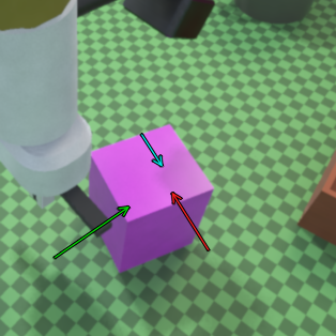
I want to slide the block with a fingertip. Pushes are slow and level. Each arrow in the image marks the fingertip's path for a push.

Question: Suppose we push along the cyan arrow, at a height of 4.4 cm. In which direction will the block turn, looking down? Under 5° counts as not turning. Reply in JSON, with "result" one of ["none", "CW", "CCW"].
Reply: {"result": "CW"}
